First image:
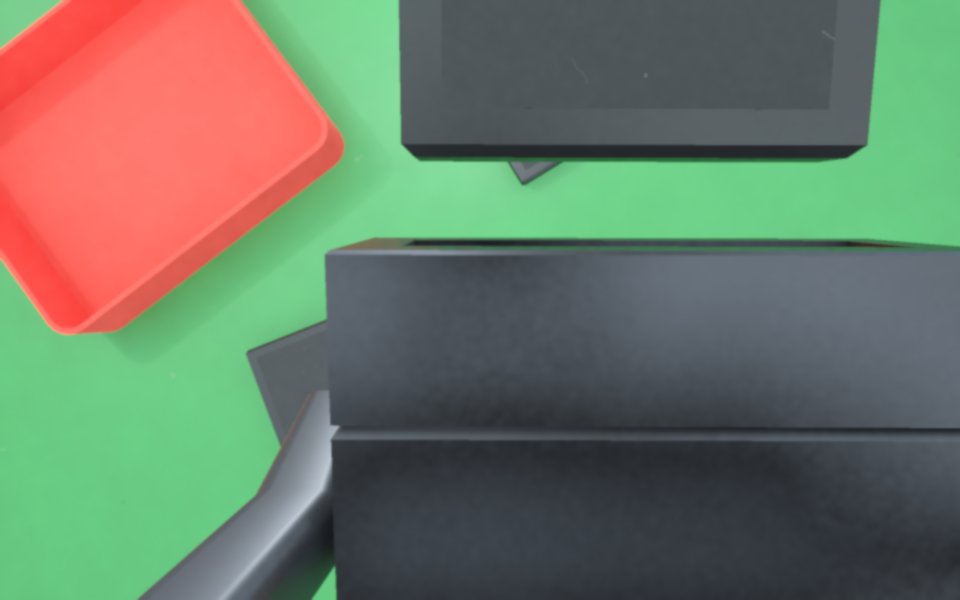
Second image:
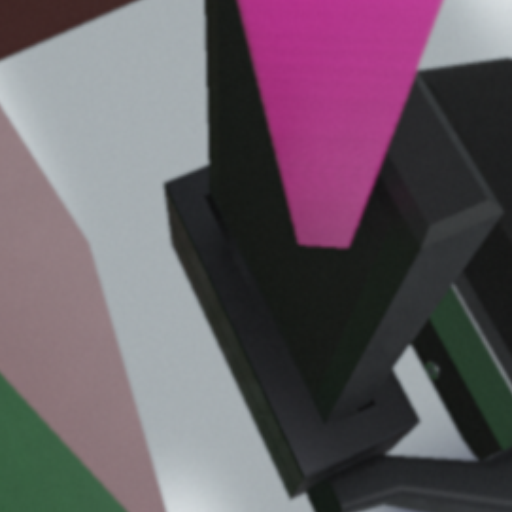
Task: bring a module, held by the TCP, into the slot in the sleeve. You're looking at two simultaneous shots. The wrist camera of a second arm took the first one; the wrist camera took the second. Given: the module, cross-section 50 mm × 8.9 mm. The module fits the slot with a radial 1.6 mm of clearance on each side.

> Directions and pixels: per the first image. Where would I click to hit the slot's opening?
(643, 243)
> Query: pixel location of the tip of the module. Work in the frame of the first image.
(624, 160)
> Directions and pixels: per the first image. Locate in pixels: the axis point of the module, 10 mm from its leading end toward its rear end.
(627, 69)
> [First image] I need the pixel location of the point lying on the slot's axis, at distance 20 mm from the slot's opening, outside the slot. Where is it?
(650, 59)
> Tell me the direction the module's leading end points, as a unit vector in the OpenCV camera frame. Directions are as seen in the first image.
[0.00, 0.99, 0.14]
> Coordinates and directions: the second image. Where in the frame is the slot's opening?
(286, 295)
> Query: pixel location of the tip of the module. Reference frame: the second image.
(284, 294)
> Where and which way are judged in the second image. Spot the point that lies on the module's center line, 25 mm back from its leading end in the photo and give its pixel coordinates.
(294, 246)
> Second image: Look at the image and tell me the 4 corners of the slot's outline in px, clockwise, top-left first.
(203, 195), (256, 174), (376, 404), (319, 432)
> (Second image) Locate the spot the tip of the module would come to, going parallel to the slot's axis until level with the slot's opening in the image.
(281, 309)
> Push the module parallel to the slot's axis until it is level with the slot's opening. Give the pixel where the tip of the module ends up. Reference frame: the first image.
(621, 242)
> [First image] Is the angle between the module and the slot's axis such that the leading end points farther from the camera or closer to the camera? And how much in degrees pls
0 degrees
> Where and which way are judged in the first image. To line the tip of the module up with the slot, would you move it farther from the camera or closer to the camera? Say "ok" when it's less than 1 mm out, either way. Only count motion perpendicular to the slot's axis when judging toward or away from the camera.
Closer
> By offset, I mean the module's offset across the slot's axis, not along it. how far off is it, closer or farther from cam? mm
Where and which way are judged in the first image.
farther, 1.4 mm
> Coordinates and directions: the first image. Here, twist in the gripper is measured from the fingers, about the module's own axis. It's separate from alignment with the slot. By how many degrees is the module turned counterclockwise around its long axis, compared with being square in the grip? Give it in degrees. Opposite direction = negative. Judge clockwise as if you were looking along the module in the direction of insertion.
30
